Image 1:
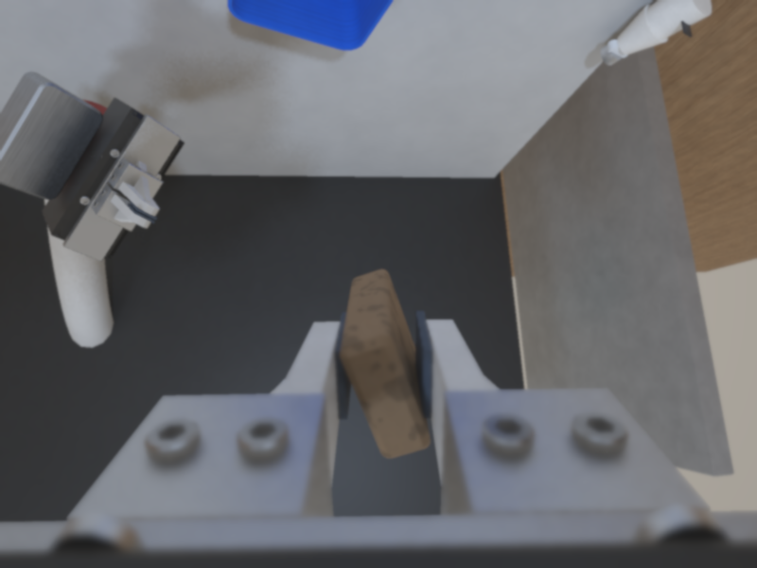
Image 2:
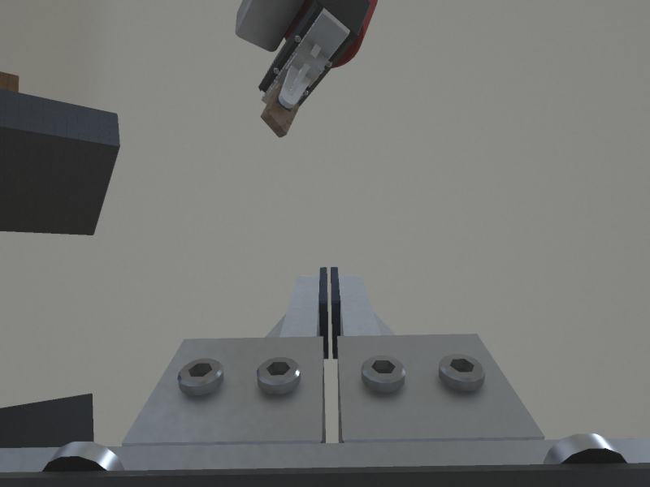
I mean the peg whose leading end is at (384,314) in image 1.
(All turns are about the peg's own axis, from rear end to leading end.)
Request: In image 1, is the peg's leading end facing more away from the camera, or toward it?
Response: Away

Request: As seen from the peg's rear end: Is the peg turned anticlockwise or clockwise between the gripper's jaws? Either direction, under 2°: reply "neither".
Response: Anticlockwise

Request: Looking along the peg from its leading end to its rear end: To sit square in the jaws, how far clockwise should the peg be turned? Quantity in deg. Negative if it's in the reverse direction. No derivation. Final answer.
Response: -18.2
